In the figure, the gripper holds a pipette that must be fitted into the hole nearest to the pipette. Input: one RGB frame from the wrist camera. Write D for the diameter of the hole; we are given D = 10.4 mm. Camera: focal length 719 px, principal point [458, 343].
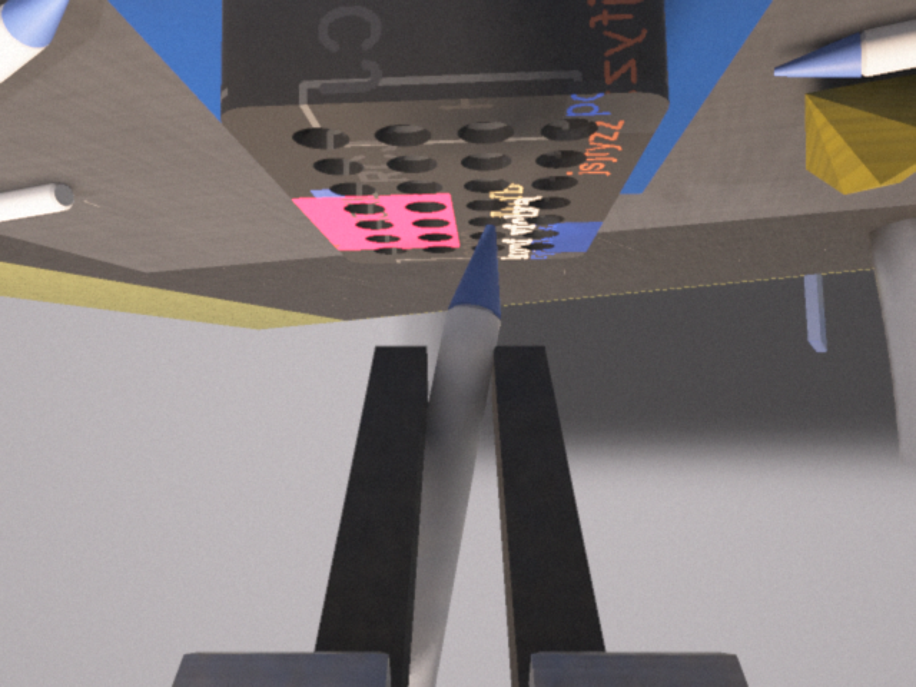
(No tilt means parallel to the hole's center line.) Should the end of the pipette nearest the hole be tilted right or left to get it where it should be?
left

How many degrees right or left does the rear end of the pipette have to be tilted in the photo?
11° right.

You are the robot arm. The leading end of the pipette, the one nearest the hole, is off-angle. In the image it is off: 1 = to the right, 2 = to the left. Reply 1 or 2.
1

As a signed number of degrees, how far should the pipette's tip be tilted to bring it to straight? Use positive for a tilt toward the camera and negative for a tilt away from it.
+14°

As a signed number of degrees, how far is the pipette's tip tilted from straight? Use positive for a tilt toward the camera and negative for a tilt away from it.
-14°

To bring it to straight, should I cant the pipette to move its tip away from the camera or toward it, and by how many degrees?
Tip toward the camera, 14°

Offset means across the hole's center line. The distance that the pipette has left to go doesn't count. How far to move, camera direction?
4 mm toward the camera.
